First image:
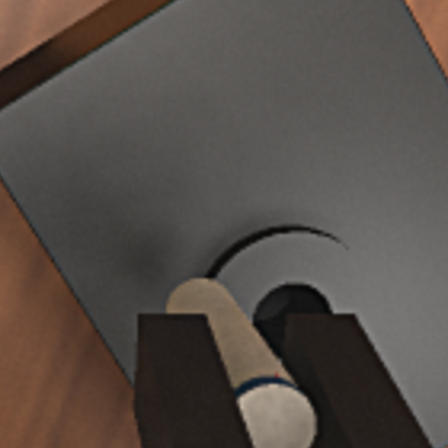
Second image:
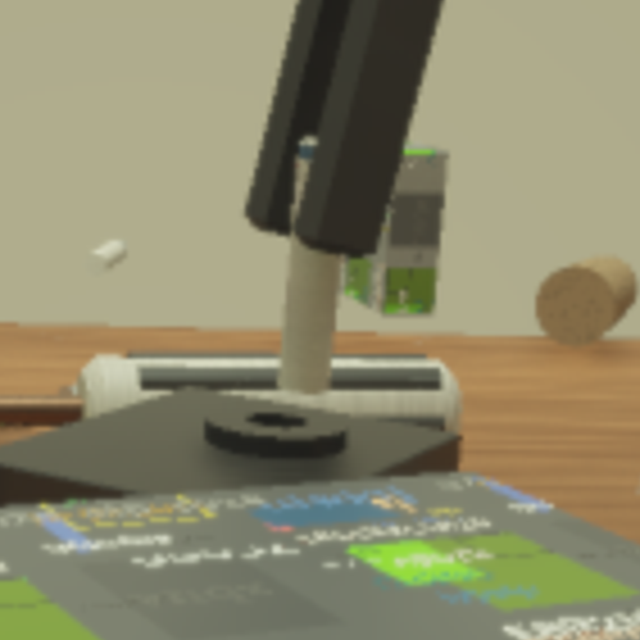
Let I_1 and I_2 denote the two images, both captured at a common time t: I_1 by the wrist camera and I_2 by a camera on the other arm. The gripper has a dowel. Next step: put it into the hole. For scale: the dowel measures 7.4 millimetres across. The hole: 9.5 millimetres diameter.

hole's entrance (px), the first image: (292, 322)
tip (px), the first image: (199, 311)
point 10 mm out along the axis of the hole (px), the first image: (318, 348)
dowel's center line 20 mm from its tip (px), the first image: (236, 370)
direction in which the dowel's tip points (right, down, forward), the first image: [0.00, -0.21, 0.98]
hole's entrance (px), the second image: (276, 420)
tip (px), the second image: (303, 387)
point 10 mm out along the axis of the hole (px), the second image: (281, 355)
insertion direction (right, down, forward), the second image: [-0.05, 0.96, 0.27]
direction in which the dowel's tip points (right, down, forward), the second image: [-0.07, 0.95, 0.31]
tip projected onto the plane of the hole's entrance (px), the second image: (299, 441)
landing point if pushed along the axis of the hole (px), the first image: (185, 292)
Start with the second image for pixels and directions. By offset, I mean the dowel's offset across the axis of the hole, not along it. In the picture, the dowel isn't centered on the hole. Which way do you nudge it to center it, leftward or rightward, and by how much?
Leftward, 4 mm
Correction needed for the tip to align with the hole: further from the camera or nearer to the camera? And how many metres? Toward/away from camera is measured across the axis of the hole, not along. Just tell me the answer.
0.013 m further
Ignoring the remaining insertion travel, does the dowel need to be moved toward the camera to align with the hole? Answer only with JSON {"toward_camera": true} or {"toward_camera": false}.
{"toward_camera": false}
